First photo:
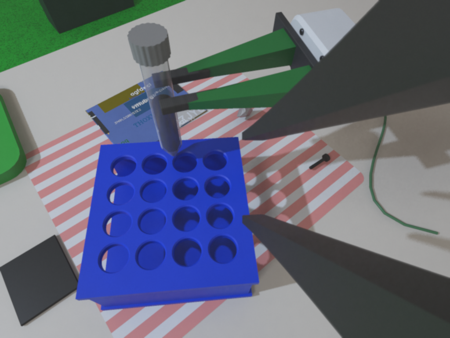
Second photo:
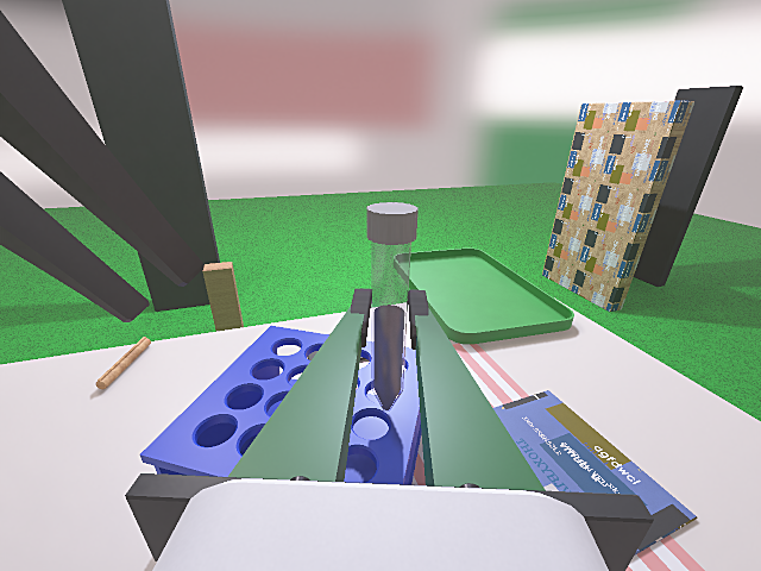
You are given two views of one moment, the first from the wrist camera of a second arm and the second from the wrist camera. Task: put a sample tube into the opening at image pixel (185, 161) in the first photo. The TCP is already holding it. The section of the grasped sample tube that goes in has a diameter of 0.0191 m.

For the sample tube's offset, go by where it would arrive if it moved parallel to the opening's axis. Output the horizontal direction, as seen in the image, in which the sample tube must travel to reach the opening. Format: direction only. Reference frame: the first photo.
right
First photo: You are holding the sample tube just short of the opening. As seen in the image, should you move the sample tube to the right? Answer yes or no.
Yes
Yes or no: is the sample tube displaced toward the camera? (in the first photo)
No
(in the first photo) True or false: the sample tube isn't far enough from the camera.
False
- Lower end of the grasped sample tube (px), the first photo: (173, 154)
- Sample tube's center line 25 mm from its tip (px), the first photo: (170, 137)
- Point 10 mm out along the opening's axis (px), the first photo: (184, 155)
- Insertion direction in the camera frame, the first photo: [-0.02, 0.54, 0.84]
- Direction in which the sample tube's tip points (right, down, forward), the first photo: [-0.02, 0.54, 0.84]
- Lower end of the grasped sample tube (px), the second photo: (386, 408)
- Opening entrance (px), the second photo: (370, 423)
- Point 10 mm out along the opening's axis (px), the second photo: (370, 410)
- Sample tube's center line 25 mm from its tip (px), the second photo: (387, 376)
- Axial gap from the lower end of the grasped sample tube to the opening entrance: 2.9 mm
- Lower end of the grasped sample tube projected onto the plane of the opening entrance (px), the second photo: (386, 412)
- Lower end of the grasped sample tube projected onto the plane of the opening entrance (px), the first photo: (174, 156)
